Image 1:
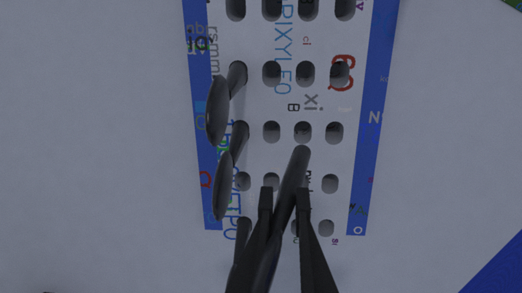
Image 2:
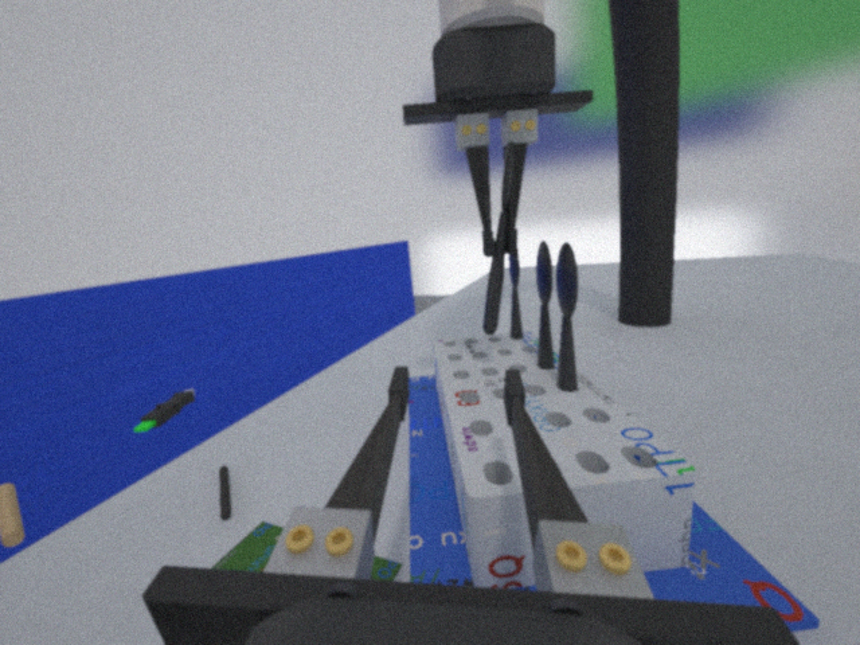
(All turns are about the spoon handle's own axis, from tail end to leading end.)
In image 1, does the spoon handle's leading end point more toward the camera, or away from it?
away
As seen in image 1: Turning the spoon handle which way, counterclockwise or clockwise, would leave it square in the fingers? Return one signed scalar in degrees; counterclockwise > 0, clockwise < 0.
19
